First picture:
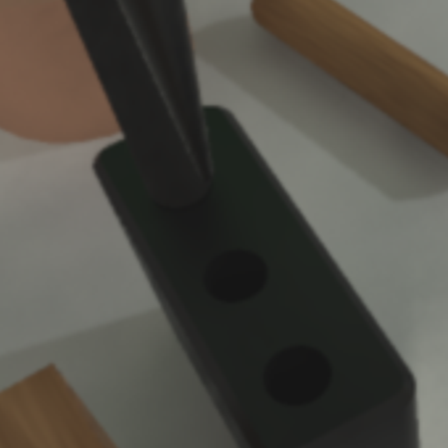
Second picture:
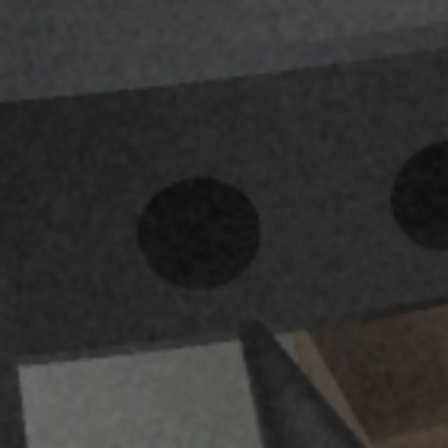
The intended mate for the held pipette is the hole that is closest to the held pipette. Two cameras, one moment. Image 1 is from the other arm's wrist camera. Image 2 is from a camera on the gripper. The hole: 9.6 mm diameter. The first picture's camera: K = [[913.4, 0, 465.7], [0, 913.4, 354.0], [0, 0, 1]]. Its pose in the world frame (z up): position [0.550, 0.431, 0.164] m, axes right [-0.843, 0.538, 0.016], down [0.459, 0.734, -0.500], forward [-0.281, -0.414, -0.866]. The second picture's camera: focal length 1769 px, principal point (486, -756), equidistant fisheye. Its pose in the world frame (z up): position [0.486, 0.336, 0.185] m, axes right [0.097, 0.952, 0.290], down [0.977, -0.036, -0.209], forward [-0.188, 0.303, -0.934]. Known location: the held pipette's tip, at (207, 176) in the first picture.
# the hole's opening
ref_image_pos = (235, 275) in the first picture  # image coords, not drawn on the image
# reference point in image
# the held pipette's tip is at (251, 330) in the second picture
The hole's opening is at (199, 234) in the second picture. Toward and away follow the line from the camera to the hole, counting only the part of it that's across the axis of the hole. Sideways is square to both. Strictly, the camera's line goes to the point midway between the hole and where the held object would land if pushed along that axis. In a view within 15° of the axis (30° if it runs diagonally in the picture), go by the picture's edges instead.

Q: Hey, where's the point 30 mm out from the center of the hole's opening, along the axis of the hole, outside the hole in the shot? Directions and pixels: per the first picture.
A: (184, 131)

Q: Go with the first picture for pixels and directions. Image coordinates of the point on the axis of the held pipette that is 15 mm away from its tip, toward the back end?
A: (179, 85)

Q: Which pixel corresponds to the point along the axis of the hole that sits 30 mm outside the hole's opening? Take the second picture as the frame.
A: (269, 388)

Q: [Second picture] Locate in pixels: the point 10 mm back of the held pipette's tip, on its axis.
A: (278, 386)

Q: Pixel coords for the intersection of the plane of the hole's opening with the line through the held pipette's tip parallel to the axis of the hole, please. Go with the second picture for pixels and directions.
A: (203, 225)

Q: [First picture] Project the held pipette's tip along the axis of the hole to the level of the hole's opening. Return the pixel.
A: (241, 275)

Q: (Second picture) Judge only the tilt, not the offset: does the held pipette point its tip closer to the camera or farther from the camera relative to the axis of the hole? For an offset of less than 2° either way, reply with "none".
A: none

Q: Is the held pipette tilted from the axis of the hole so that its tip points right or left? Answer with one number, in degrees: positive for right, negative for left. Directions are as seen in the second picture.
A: 0

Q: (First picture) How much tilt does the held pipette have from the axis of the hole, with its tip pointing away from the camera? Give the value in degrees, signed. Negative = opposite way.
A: -1
